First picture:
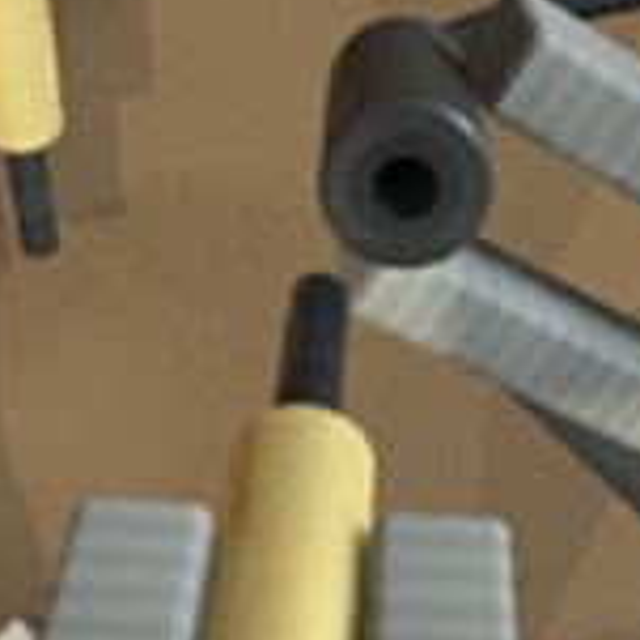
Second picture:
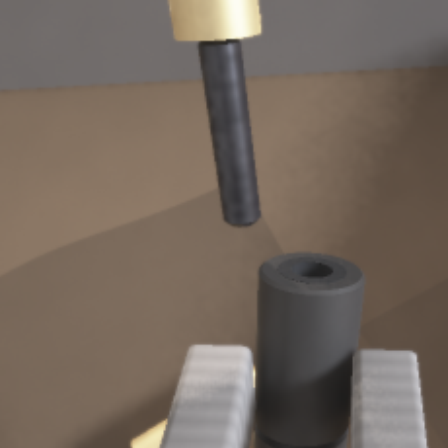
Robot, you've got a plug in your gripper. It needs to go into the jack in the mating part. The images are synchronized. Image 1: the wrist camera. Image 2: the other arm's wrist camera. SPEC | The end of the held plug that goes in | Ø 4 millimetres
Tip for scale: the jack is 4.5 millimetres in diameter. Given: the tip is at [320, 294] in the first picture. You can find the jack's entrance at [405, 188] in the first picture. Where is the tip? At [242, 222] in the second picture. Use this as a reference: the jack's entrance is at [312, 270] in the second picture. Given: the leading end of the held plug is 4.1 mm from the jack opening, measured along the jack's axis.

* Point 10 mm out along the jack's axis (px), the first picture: [408, 244]
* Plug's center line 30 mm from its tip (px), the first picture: [284, 615]
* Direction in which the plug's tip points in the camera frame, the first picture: [0.03, -0.64, 0.77]
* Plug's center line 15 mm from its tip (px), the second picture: [222, 70]
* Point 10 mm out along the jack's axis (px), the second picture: [318, 176]
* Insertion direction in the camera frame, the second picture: [-0.08, 0.88, 0.47]
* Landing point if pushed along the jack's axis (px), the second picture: [242, 258]
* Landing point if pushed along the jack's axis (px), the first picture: [322, 270]
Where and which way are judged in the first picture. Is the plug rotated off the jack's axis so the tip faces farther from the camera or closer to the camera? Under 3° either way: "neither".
Closer
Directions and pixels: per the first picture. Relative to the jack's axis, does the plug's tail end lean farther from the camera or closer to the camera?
Farther
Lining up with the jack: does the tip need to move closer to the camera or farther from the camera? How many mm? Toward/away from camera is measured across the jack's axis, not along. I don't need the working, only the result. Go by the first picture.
Closer, 5.7 mm
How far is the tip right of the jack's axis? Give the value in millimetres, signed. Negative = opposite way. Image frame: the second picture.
-7.5
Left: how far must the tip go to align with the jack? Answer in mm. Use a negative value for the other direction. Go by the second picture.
-7.5
